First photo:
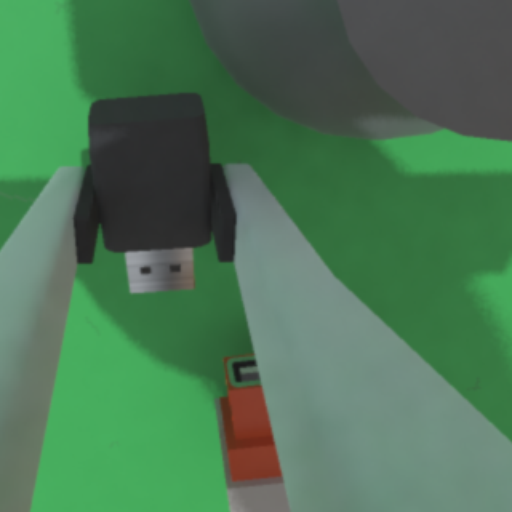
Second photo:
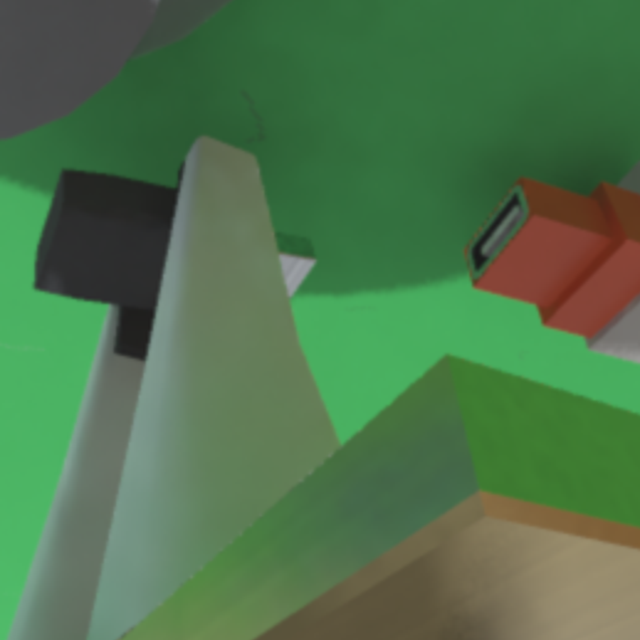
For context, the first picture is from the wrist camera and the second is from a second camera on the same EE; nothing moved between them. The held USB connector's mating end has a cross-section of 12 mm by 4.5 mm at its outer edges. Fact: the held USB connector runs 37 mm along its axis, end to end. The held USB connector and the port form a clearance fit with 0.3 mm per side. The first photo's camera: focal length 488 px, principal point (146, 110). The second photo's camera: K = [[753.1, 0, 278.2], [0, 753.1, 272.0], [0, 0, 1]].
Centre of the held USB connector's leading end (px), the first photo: (162, 282)
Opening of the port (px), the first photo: (264, 368)
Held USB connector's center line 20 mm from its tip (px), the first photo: (154, 197)
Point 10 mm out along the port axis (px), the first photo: (260, 328)
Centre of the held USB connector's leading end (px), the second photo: (297, 274)
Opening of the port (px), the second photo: (496, 233)
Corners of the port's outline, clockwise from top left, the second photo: (516, 190), (524, 215), (476, 274), (470, 249)
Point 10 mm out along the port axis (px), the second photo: (435, 215)
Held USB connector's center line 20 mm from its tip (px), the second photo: (171, 252)
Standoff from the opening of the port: 24.3 mm
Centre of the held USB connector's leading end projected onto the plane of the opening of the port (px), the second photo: (438, 311)
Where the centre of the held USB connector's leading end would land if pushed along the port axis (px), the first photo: (180, 382)
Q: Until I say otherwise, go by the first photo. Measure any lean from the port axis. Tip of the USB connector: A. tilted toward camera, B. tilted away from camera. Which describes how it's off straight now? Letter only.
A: B
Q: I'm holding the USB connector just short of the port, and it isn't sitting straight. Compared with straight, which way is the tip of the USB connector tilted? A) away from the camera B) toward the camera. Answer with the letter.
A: A
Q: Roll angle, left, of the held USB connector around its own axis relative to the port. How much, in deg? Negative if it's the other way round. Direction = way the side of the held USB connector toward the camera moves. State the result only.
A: 0.0
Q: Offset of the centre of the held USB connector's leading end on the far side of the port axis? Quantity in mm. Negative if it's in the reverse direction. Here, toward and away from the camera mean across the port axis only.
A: -1.3
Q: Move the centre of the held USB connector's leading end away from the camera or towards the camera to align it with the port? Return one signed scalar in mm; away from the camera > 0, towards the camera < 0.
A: +1.3
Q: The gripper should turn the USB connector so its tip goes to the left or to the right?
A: So the tip goes to the right.
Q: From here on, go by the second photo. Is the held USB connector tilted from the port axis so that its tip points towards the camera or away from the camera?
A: Away
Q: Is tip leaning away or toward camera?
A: away
